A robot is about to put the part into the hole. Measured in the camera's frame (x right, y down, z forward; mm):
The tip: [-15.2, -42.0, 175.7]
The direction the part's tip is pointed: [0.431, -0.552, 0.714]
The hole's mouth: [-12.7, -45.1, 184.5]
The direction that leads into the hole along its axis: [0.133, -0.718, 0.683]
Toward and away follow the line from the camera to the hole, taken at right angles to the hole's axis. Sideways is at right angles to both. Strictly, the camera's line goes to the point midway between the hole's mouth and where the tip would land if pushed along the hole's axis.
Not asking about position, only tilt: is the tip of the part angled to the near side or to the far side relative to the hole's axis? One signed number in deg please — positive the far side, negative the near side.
1.8
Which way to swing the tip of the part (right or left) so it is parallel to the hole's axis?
Left
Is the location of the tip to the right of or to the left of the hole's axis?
Left
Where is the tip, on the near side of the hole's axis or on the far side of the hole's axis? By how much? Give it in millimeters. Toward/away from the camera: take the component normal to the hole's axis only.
Near side, 4 mm
